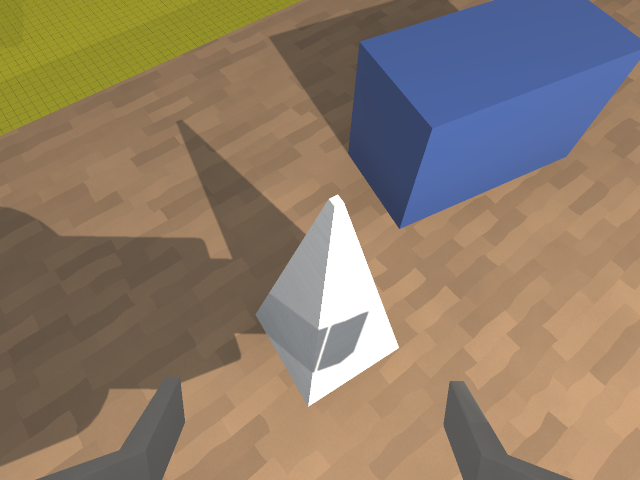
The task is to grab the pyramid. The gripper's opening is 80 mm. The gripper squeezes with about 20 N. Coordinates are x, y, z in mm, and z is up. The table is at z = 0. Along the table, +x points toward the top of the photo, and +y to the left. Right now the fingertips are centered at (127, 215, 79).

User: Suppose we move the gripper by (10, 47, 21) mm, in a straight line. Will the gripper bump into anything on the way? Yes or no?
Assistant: No

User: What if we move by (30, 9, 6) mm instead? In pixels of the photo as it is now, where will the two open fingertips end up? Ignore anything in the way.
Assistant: (164, 299) and (409, 302)

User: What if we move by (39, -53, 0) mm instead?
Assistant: (353, 284) and (581, 287)

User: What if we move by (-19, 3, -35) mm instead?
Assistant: (192, 475) and (420, 478)

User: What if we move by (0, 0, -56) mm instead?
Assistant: (217, 424) and (410, 427)
